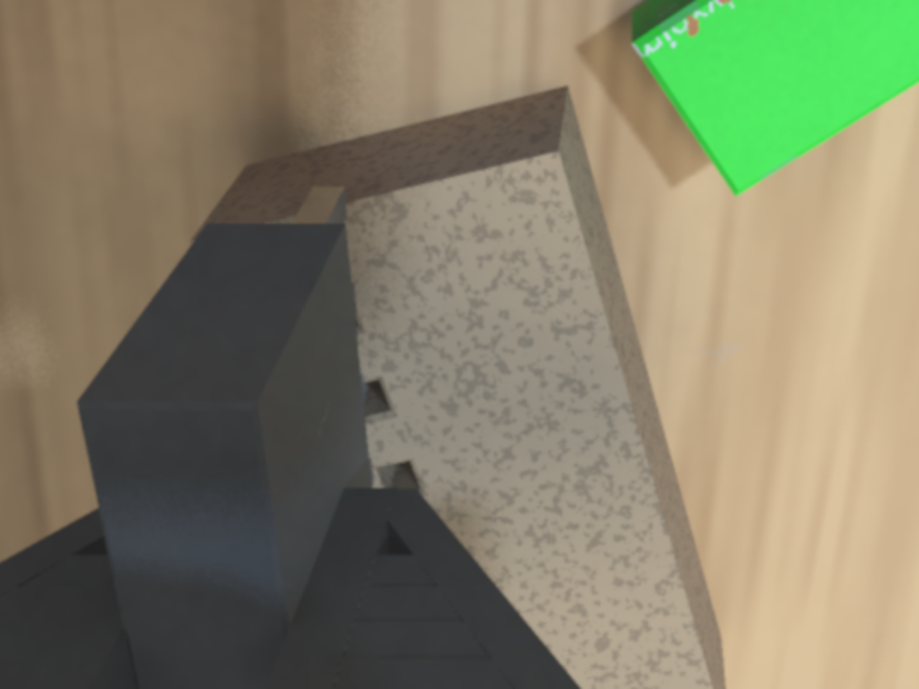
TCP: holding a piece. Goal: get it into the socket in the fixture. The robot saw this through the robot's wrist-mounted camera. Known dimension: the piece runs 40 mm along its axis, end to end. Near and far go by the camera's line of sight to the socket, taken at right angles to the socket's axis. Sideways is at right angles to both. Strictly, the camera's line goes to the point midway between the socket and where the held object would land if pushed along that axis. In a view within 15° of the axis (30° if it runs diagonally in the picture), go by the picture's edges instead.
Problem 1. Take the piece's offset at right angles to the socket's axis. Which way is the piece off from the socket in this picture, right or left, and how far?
Left, 5.5 mm

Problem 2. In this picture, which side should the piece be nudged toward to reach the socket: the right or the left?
It should be nudged toward the right.

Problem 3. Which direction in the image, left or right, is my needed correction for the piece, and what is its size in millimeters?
Right, 5.5 mm

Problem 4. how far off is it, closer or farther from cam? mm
closer, 7.9 mm

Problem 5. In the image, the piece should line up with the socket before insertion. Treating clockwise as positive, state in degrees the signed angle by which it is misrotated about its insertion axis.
+14°

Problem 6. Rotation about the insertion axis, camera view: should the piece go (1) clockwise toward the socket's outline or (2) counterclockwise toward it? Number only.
2

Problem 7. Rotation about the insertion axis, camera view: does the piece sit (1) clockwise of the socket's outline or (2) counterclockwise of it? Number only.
1
